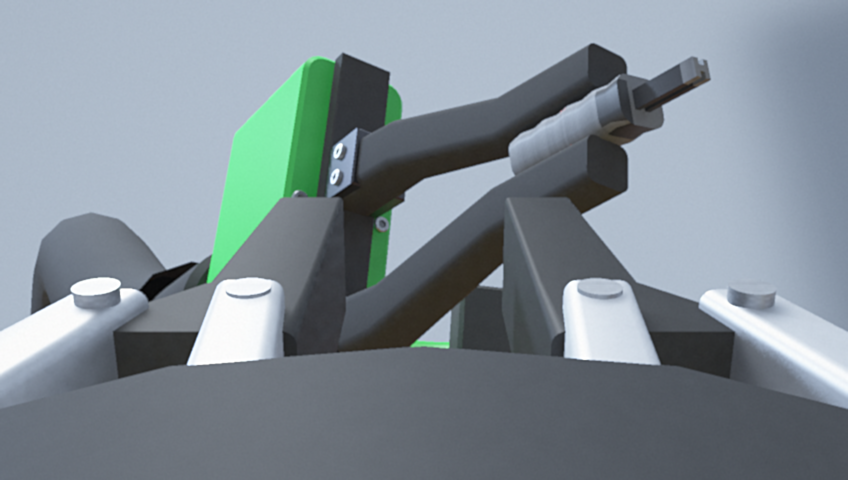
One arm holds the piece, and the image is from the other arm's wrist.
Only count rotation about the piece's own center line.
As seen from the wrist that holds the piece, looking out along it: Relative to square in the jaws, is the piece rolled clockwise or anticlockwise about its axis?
Clockwise
